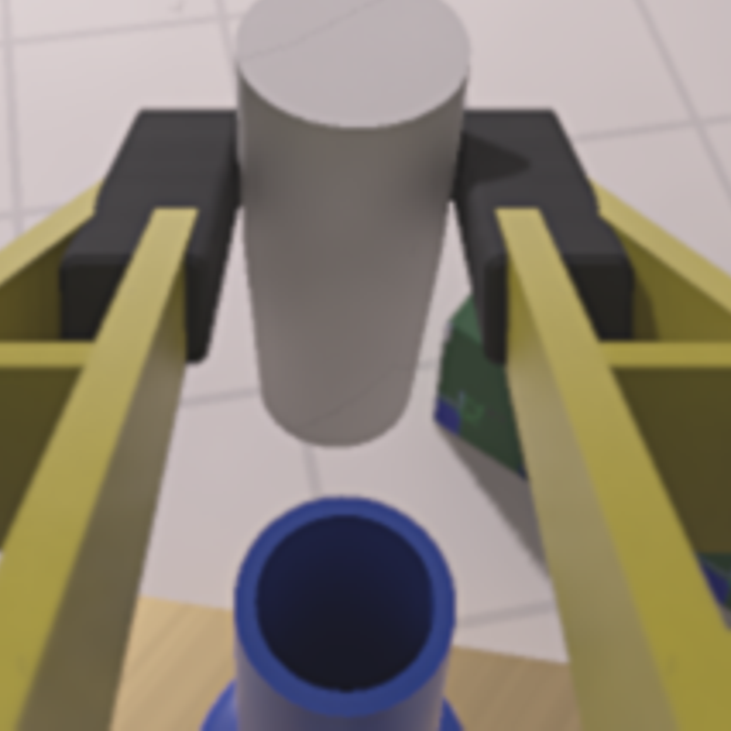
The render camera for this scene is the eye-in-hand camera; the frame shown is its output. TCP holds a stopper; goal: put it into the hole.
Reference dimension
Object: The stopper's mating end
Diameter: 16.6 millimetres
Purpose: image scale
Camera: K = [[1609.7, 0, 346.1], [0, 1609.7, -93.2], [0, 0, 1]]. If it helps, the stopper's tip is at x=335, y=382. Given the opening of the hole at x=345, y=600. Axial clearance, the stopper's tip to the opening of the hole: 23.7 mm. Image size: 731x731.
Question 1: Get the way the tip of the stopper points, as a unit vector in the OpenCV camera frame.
[-0.04, 0.80, 0.59]

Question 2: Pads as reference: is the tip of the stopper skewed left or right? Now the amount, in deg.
Left, 2°

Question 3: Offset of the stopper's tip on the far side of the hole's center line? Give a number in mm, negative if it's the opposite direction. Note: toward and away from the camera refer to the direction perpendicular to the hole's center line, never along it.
8.3

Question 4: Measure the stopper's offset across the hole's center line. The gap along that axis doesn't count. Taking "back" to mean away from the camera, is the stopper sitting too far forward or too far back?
too far back

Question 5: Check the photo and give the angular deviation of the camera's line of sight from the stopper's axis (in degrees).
37°

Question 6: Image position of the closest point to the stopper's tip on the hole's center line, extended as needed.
x=354, y=469

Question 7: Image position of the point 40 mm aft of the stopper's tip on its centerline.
x=353, y=44

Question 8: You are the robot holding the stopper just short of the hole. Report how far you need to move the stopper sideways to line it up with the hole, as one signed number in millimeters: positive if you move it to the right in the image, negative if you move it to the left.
+2.1 mm

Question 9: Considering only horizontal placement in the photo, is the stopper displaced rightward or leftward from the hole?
It's displaced leftward.

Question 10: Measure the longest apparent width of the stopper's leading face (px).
152 px

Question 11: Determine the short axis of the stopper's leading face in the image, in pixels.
126 px

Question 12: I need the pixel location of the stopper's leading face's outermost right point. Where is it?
x=411, y=387

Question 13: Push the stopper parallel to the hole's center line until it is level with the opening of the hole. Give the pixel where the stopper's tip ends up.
x=328, y=516

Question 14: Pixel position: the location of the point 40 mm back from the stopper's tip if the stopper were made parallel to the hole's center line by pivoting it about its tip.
x=351, y=76

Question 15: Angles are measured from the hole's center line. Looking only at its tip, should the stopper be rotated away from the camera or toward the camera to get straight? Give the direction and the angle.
Away from the camera, 5°

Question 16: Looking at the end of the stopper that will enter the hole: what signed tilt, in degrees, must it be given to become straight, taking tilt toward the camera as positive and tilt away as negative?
-5°

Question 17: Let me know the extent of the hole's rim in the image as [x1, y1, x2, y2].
[254, 514, 435, 692]

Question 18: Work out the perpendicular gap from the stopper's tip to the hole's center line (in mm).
8.6 mm
